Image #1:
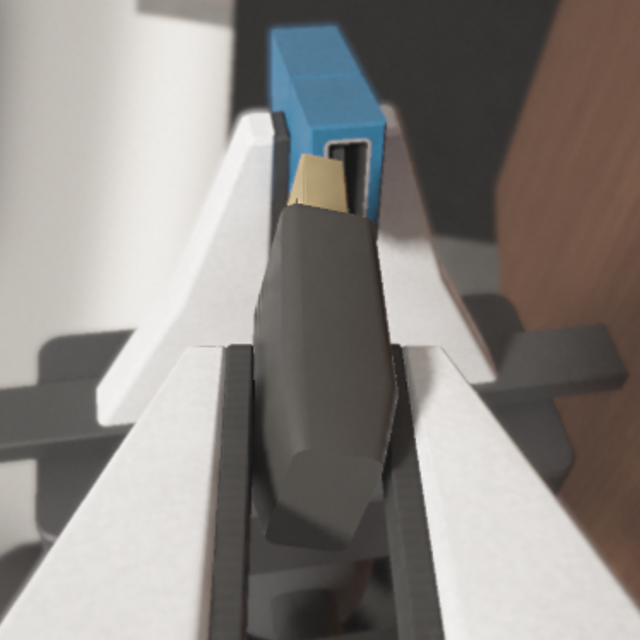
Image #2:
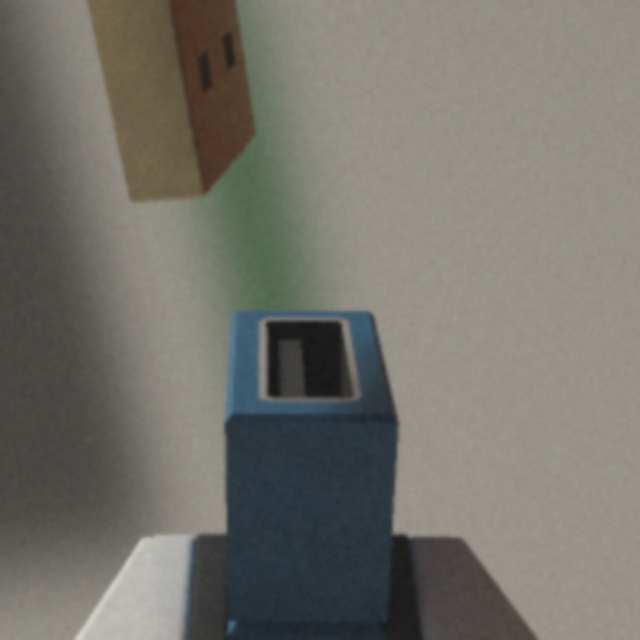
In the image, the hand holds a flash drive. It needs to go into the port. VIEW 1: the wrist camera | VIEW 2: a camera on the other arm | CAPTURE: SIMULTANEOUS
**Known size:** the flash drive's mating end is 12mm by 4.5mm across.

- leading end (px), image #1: x=309, y=203
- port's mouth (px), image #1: x=345, y=188
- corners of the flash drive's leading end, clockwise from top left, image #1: x=302, y=151, x=343, y=160, x=315, y=251, x=276, y=244
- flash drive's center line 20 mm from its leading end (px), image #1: x=314, y=323
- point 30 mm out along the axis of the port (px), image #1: x=411, y=348
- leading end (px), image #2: x=197, y=169
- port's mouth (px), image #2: x=306, y=357
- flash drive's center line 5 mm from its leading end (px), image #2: x=180, y=78
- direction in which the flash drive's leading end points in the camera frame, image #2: [0.15, 0.84, 0.52]
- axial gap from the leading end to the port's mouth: 10 mm
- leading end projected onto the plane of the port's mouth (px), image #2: x=201, y=330
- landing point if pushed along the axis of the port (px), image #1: x=294, y=160
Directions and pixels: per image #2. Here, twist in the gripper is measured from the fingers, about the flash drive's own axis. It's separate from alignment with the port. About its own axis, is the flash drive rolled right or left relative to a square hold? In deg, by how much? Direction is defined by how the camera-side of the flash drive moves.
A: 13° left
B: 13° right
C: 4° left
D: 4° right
A
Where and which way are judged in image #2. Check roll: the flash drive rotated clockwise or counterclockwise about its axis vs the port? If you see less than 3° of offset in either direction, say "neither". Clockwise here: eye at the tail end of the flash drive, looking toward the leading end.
clockwise
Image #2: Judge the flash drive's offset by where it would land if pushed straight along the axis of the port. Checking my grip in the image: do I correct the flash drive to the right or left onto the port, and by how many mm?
Right, 6 mm
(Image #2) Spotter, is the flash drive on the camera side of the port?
No
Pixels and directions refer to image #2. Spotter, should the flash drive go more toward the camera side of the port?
Yes
